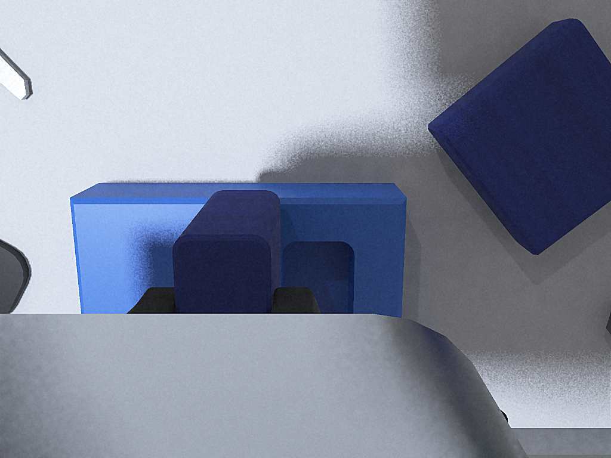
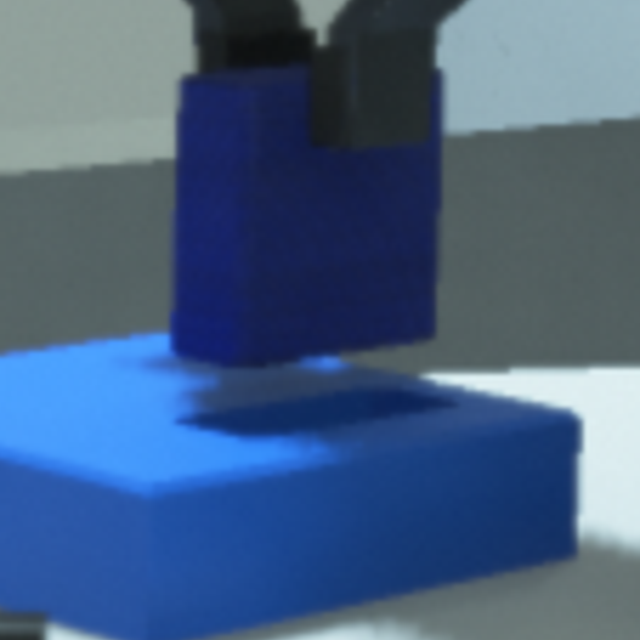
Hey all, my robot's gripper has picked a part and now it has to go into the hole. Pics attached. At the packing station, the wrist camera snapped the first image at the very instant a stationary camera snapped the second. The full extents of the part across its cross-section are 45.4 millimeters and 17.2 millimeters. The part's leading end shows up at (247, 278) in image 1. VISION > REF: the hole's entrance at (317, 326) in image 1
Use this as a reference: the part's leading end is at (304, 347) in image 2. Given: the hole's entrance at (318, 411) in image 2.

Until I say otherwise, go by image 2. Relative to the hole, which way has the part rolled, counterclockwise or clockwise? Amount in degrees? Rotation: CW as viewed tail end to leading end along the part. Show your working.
Across its leading end, its midline runs from (269, 340) to (340, 355)
Matched to the hole, that would run from (269, 340) to (340, 355)
So it's rolled about 0°
Final answer: 0°
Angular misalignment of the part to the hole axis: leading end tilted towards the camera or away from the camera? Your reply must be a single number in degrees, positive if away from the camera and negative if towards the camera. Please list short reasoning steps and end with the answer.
If it were straight, the part would be seen about 80° from end-on
It's seen about 80° from end-on
Its tail end leans 80 - 80 = 0°
Final answer: 0
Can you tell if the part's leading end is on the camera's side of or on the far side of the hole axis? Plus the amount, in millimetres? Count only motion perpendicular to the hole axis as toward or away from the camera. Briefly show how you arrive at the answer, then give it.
Image 2: leading end at (304, 347), hole at (318, 411)
Image 1: leading end at (247, 278), hole at (317, 326)
Let g be the gap along the axis, d the offset away from image 2's camera, and s the offset to the right in image 2
s ≈ -2.5 mm
In image 2 it looks 9.9 mm out along the axis: 0.98 g + 0.19 d = 9.9
In image 1 it looks -12.7 mm out along the axis: 0.4 g - 0.7 d - 0.59 s = -12.7
Solving: g = 5.6 mm, d = 23.4 mm
Final answer: far side, 23.4 mm
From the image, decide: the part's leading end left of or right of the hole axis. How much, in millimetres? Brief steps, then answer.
Leading end at (304, 347), hole at (318, 411)
Gap along the axis ≈ 5.4 mm
Pushed straight in, it lands at (303, 382)
Its miss has a component of 16.2 px left
Scale that way ≈ 6.55 px/mm
Offset = 16.2 / 6.55 = 2.5 mm
Final answer: left, 2.5 mm
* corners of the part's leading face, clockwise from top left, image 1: (213, 193), (276, 193), (278, 358), (219, 358)
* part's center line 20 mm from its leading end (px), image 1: (238, 308)
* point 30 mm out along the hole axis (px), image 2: (325, 213)
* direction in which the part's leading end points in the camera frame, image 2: [-0.02, 0.99, 0.16]
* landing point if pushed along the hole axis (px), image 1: (249, 271)
